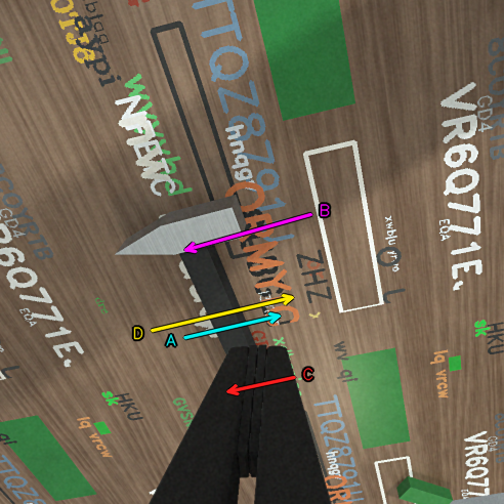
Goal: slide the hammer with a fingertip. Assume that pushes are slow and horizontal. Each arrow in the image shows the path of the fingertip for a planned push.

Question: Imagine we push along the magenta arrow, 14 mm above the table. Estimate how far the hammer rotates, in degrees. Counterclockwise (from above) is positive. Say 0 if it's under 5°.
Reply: 0
